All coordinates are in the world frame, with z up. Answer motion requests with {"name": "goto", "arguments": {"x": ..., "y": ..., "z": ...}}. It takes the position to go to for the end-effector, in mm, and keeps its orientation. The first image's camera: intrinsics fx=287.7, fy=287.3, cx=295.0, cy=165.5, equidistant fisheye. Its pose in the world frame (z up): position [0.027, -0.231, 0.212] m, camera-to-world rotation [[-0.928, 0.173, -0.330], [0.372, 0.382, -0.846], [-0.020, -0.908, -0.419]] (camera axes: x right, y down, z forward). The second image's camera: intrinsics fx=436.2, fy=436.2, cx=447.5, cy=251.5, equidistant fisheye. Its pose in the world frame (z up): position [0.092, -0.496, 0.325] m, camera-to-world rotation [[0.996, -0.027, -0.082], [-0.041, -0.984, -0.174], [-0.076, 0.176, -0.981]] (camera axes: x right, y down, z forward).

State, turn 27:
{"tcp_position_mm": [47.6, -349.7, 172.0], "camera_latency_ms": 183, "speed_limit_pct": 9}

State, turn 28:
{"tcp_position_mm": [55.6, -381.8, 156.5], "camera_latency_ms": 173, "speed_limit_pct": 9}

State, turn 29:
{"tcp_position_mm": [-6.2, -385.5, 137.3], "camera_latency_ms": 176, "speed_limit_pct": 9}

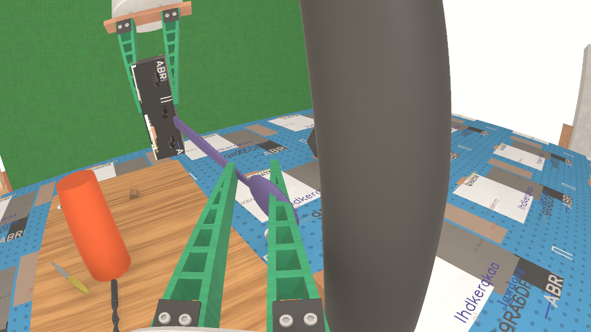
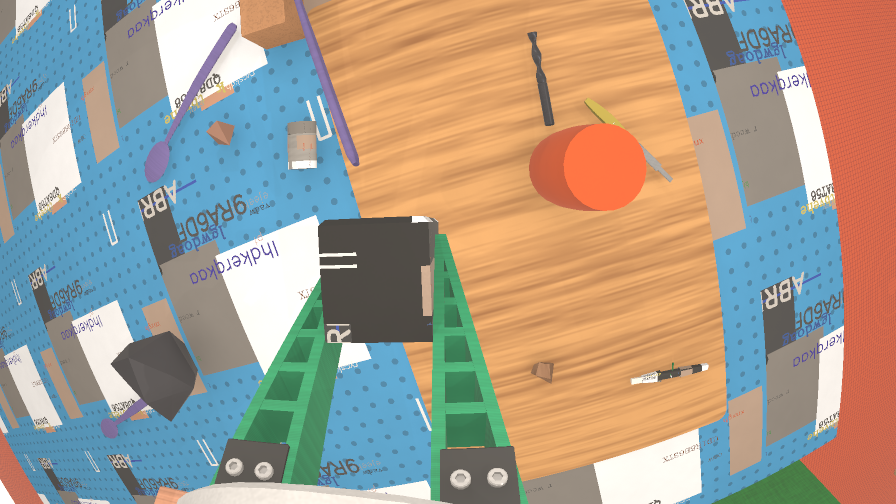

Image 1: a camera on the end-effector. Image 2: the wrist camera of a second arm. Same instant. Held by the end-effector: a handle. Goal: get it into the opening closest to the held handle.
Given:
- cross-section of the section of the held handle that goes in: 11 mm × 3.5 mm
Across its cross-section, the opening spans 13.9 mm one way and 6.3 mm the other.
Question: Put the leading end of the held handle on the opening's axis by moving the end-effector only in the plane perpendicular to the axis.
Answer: {"name": "goto", "arguments": {"x": 4.0, "y": -385.3, "z": 139.4}}
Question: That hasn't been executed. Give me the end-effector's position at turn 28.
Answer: [55.6, -381.8, 156.5]
